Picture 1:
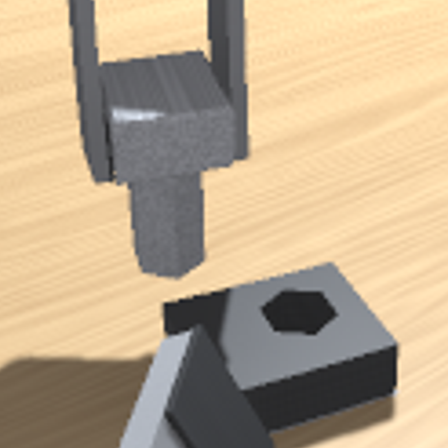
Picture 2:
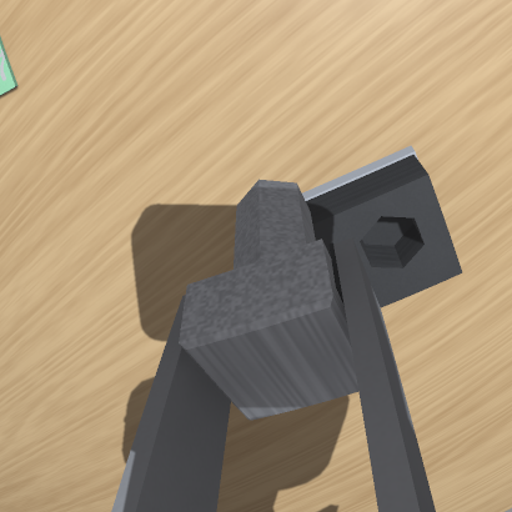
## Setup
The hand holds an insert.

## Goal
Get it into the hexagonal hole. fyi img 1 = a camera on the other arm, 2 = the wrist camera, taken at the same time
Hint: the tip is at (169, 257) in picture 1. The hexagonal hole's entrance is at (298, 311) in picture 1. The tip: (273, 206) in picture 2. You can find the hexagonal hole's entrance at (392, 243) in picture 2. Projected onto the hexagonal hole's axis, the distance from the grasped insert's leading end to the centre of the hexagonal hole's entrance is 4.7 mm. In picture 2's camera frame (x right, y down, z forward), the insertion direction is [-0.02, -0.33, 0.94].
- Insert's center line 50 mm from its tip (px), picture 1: (160, 94)
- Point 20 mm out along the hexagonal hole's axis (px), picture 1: (297, 244)
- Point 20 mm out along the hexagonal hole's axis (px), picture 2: (408, 282)
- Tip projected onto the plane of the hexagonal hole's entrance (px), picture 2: (273, 198)
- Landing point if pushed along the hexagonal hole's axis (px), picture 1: (170, 272)
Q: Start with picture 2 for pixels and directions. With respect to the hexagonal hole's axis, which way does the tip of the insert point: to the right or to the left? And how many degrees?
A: Left, 1°
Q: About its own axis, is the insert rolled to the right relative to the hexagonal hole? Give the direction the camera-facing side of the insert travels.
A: Yes
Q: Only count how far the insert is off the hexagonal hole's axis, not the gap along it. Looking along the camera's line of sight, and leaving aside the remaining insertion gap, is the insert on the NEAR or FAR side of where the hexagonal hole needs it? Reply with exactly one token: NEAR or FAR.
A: NEAR
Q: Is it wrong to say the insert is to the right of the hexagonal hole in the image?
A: Yes
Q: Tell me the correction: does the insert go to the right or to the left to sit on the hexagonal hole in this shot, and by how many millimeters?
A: To the right, 29.6 millimeters
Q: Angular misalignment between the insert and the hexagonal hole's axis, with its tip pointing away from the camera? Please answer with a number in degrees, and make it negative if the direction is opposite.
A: -8
